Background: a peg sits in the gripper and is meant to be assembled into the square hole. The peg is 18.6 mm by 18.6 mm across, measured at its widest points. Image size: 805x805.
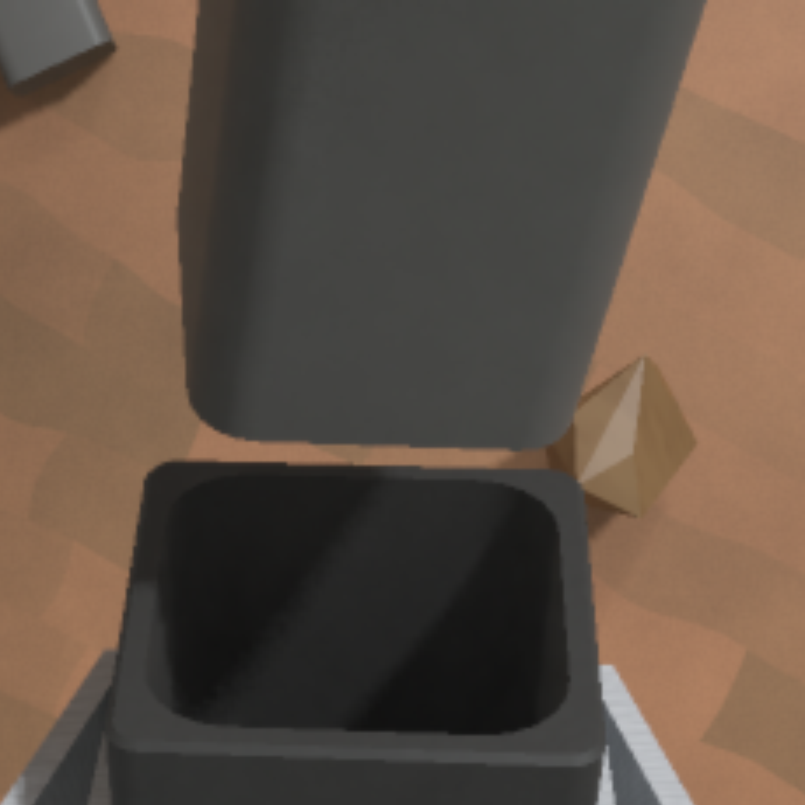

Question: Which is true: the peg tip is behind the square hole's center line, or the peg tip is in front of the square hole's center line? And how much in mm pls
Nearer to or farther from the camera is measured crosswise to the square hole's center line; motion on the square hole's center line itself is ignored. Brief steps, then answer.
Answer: Tip at (370, 309), square hole at (358, 595)
Gap along the axis ≈ 13.9 mm
Pushed straight in, it lands at (361, 538)
Its miss has a component of 56.9 px away from the viewer
Scale that way ≈ 11.57 px/mm
Offset = 56.9 / 11.57 = 4.9 mm
Final answer: 4.9 mm behind
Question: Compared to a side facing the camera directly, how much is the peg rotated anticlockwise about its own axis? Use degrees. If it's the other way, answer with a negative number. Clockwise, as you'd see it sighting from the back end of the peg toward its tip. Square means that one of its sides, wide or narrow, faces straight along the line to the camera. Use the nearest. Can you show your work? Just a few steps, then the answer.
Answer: Across its tip, its midline runs from (181, 301) to (555, 317)
Square to the camera, that would run from (184, 272) to (556, 345)
So it's rolled about 13° anticlockwise
Final answer: 13
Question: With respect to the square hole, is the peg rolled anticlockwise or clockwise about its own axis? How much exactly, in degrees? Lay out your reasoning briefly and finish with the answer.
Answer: Across its tip, its midline runs from (181, 301) to (555, 317)
Matched to the square hole, that would run from (182, 285) to (556, 333)
So it's rolled about 7° anticlockwise
Final answer: 7 degrees anticlockwise
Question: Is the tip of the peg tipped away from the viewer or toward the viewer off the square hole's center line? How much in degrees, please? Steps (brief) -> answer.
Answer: If it were straight, the peg would be seen about 59° from end-on
It's seen about 49° from end-on
Its back end leans 59 - 49 = 10° toward the viewer, so its tip points away from the viewer
Final answer: 10 degrees away
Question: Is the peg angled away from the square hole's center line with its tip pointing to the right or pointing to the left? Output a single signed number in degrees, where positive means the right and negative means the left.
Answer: -7
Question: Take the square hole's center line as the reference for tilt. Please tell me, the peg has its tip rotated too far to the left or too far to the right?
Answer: Too far to the left.
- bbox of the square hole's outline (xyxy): [136, 472, 574, 738]
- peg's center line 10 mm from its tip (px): (404, 139)
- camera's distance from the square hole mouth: 11.3 cm
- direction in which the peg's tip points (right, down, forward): [-0.10, 0.56, 0.82]
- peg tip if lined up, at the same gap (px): (367, 363)
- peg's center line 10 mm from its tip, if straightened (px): (377, 115)
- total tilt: 13 degrees
